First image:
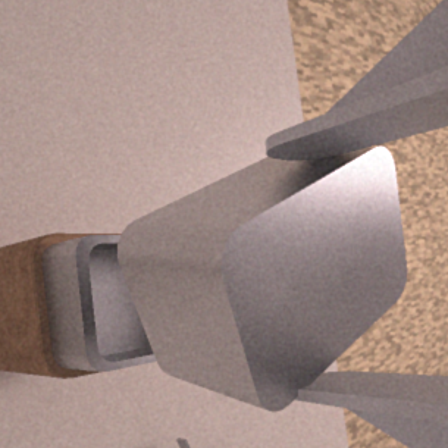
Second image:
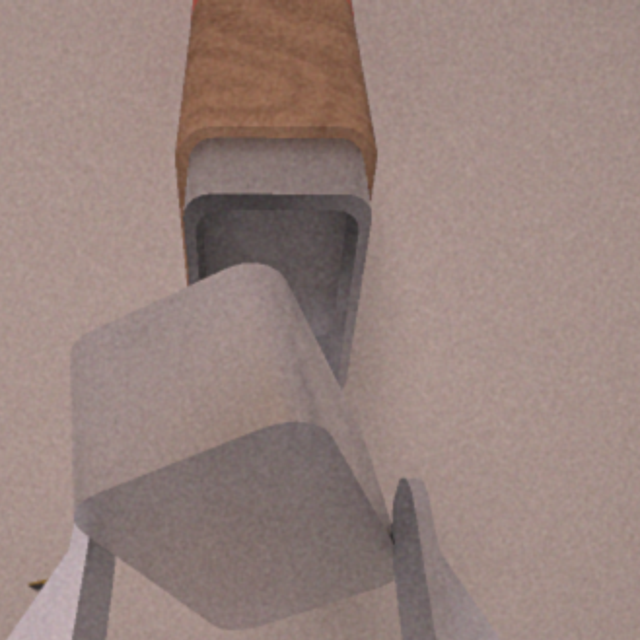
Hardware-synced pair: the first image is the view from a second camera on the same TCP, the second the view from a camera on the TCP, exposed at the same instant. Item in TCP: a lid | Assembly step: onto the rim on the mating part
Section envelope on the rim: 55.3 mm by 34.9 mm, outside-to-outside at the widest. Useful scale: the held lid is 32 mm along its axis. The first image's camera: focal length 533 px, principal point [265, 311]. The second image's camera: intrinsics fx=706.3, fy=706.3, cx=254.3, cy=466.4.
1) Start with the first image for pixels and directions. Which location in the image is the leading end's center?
[230, 259]
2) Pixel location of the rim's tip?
[171, 296]
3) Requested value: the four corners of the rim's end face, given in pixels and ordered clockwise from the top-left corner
[73, 234], [234, 235], [244, 342], [88, 375]
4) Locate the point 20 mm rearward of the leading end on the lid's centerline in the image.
[291, 266]
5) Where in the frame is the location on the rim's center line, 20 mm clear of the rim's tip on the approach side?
[218, 292]
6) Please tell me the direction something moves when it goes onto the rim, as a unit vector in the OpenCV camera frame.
[-0.73, 0.03, 0.68]
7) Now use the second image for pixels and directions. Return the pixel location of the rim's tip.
[274, 311]
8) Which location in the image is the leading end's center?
[233, 403]
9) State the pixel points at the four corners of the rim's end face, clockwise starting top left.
[180, 193], [375, 194], [343, 398], [199, 397]
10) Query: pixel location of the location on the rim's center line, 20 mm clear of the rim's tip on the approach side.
[275, 382]
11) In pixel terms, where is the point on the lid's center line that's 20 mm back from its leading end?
[250, 490]
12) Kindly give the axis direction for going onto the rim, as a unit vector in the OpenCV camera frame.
[0.00, -0.81, 0.58]
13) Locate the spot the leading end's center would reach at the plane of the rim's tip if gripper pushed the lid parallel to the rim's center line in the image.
[235, 310]
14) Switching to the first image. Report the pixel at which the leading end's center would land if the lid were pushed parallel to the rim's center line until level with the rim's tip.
[168, 267]
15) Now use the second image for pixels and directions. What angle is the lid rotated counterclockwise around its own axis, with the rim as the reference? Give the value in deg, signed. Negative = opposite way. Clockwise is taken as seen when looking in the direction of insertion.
+23
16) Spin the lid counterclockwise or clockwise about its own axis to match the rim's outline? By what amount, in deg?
23 degrees clockwise
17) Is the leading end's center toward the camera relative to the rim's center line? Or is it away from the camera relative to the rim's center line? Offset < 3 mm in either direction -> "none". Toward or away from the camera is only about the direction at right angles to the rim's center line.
none
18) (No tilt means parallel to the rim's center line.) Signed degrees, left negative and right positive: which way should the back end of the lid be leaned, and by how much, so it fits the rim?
-10°
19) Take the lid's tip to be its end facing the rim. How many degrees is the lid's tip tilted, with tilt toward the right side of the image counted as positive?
-10°
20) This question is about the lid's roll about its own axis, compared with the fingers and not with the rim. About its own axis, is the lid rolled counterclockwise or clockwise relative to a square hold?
Counterclockwise
